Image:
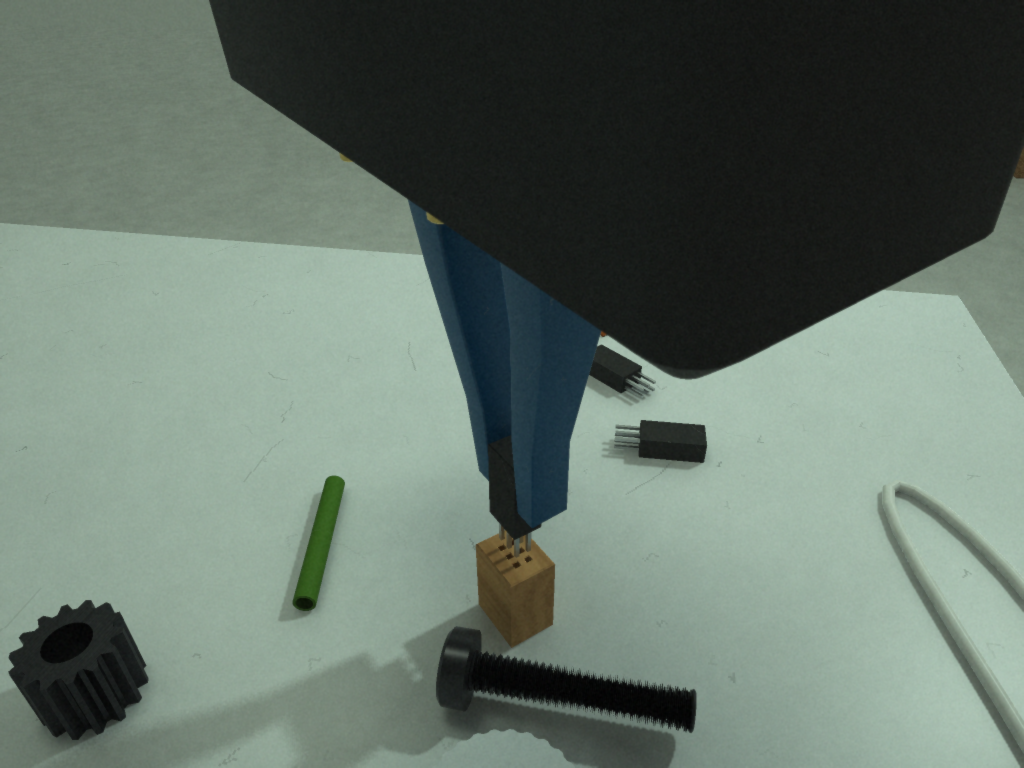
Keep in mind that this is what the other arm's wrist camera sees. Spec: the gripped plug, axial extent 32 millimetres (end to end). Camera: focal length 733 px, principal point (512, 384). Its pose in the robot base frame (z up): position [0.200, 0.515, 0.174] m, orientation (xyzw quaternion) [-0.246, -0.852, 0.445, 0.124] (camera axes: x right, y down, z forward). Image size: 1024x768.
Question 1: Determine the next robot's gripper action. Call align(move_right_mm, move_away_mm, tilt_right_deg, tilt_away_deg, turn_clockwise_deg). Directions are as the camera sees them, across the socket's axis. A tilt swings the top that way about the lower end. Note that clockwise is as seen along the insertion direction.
align(-0.1, 0.1, -1, 0, 0)
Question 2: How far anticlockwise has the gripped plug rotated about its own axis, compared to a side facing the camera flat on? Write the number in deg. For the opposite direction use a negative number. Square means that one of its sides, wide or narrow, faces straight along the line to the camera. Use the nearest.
33
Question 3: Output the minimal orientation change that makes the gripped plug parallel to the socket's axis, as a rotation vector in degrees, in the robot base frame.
[1, 0, 0]
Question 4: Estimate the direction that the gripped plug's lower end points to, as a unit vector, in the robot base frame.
[0.01, -0.01, -1.00]
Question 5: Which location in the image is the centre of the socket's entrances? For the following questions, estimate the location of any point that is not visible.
(514, 553)
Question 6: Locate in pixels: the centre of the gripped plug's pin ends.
(514, 544)
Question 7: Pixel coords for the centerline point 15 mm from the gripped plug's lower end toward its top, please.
(515, 502)
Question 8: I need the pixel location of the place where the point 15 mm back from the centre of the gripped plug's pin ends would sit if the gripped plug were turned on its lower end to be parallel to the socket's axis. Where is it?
(514, 502)
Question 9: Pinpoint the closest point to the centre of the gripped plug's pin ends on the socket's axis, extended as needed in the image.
(514, 544)
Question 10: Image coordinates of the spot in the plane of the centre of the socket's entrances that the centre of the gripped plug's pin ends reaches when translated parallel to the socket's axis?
(515, 553)
